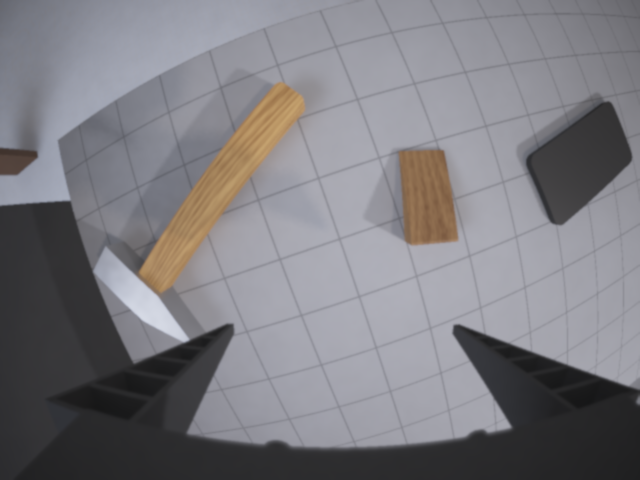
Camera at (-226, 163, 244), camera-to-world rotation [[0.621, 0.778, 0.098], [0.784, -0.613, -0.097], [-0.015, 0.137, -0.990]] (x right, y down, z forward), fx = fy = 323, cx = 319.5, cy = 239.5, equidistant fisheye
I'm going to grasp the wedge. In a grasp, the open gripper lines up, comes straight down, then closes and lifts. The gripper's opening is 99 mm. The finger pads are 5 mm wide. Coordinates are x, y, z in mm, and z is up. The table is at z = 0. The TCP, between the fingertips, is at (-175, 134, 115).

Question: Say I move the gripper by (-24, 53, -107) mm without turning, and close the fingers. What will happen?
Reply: A finger hits the wedge on the way in.

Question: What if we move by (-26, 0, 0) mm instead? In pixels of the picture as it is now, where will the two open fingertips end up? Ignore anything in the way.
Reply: (195, 282) and (423, 287)

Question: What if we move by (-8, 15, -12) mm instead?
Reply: (253, 287) and (460, 288)

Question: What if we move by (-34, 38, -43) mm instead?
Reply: (266, 209) and (445, 212)

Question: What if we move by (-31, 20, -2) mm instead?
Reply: (223, 246) and (452, 249)
